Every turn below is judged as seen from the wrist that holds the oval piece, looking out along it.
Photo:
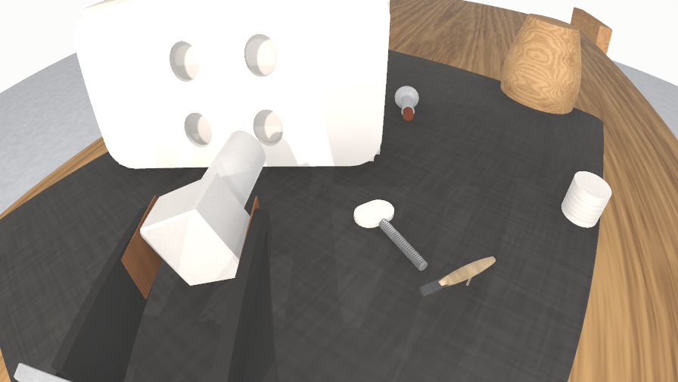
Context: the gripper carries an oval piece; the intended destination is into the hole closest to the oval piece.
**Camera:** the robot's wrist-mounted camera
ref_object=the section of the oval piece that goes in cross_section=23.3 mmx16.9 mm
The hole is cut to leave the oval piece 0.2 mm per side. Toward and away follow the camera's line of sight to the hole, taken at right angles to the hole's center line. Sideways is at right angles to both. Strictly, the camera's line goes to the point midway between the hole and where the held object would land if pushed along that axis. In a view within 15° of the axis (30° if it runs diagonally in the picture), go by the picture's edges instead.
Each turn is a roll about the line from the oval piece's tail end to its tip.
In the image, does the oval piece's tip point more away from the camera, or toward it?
away
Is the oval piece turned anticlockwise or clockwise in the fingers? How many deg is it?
25.3° anticlockwise
